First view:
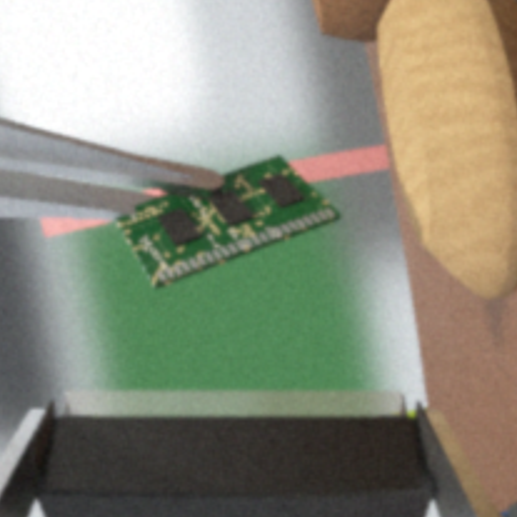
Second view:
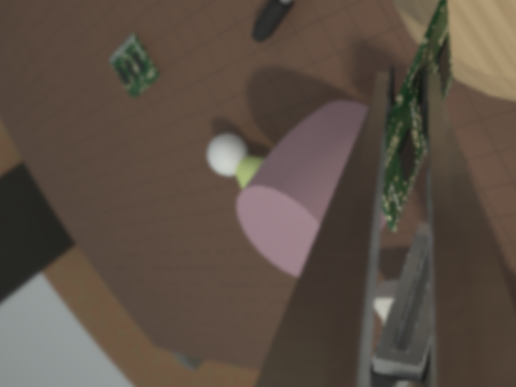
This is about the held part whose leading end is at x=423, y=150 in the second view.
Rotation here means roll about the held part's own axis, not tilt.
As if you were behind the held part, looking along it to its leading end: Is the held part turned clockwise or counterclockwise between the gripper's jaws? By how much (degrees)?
clockwise, 18°

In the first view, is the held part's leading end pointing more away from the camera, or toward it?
toward

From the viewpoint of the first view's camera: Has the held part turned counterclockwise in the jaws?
yes

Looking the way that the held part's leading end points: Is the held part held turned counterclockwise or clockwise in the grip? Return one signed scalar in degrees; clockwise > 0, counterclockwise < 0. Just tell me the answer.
18
